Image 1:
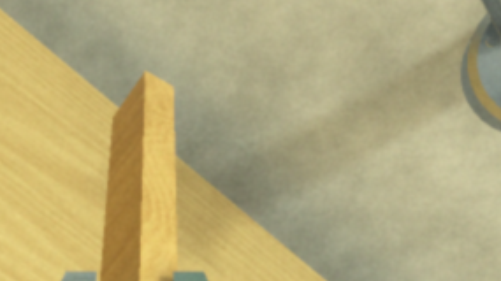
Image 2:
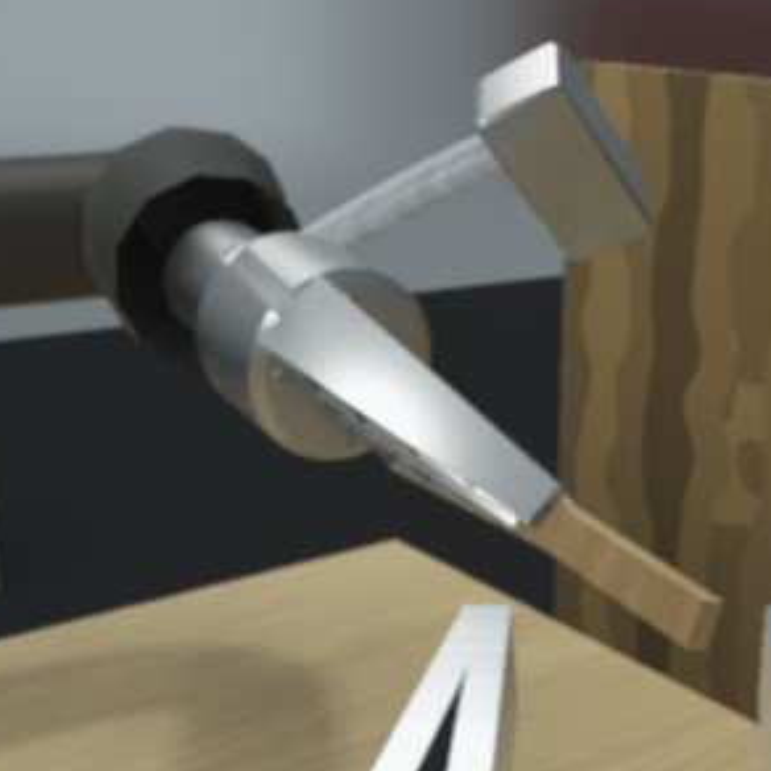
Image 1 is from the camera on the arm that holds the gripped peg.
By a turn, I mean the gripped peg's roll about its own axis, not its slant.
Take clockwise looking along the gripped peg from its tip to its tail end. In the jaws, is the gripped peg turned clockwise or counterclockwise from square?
Counterclockwise
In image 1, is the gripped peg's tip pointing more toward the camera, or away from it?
Away
